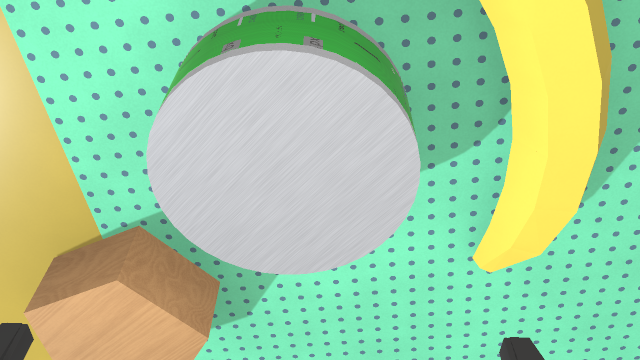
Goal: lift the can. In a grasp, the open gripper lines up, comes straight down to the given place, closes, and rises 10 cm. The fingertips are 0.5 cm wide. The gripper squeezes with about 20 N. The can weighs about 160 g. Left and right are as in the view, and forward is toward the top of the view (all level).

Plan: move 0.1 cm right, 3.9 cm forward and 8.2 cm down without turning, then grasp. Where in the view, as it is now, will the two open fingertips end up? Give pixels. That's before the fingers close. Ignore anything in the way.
(112, 21) and (462, 32)

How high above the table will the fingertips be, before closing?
1.7 cm

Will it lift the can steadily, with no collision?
No.

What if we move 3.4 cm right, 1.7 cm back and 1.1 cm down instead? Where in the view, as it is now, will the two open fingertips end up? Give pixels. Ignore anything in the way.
(204, 339) and (614, 351)

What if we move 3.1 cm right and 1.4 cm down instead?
(185, 286) and (618, 299)

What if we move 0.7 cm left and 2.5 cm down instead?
(45, 252) and (450, 264)
